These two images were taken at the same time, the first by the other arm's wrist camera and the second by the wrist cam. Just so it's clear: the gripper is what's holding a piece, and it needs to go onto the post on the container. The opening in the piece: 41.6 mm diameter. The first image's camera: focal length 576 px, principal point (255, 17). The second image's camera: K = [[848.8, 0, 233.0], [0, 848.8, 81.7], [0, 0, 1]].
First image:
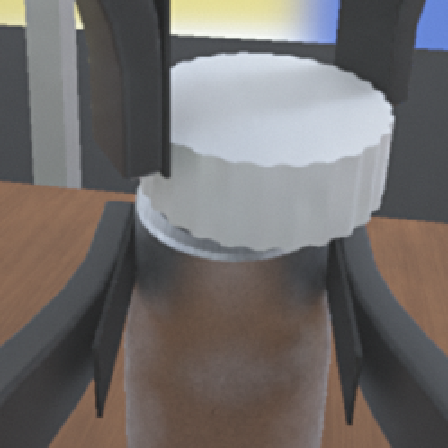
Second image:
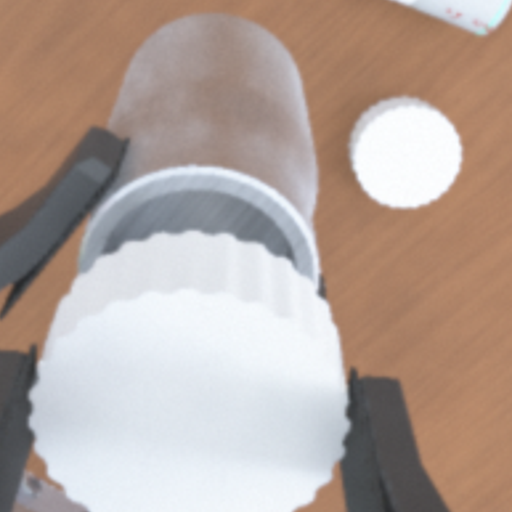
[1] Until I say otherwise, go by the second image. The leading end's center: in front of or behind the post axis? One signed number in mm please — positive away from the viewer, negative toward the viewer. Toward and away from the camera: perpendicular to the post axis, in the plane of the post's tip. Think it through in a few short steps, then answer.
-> The second image: leading end at (194, 355), post at (198, 277)
The first image: leading end at (261, 168), post at (235, 190)
Let g be the gap along the axis, d the offset away from the second image's camera, and s the offset to the right in the second image
s ≈ 0.4 mm
In the second image it looks 12.3 mm out along the axis: 0.55 g + 0.83 d = 12.3
In the first image it looks 4.2 mm out along the axis: 0.83 g - 0.46 d + 0.3 s = 4.2
Solving: g = 9.6 mm, d = 8.5 mm
Answer: 8.5
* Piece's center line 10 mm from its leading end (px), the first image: (264, 122)
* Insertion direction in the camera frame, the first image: [-0.05, 0.96, 0.29]
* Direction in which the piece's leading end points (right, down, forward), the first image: [-0.06, 0.95, 0.30]
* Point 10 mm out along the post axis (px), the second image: (195, 313)
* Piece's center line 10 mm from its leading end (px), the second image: (190, 399)
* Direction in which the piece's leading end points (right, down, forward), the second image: [0.01, -0.36, 0.93]
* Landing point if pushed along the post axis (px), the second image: (197, 319)
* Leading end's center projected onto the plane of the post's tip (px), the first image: (258, 211)
